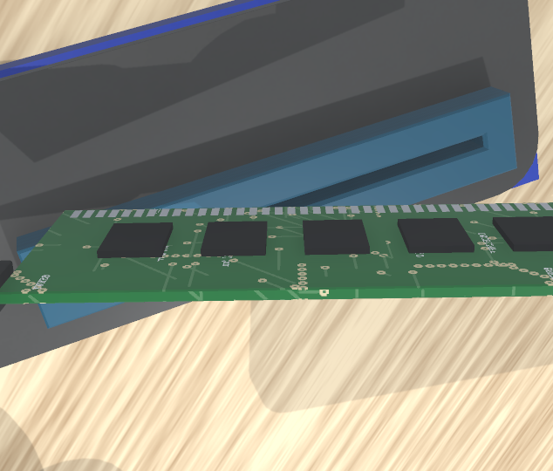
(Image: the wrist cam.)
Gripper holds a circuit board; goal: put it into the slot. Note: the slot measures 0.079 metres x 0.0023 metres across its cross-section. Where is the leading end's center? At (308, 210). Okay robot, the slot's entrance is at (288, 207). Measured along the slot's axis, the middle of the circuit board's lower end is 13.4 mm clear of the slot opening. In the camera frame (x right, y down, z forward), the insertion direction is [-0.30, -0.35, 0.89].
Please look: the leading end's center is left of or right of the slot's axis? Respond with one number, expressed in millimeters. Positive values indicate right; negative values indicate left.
-1.0
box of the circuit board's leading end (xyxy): [75, 202, 543, 219]
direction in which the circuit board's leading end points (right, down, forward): [0.01, -0.34, 0.94]
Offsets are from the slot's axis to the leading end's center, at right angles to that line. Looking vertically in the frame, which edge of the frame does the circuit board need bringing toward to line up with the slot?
The bottom edge
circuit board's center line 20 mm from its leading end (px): (313, 256)
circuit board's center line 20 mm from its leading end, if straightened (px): (357, 257)
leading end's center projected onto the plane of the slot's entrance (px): (283, 186)
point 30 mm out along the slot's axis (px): (353, 273)
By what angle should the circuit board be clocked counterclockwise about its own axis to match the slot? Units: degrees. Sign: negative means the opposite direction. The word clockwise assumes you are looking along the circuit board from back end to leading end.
12.1
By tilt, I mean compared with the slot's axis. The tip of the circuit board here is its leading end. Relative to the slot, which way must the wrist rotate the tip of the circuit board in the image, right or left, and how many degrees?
Left, 17.8 degrees
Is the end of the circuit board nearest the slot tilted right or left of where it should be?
right
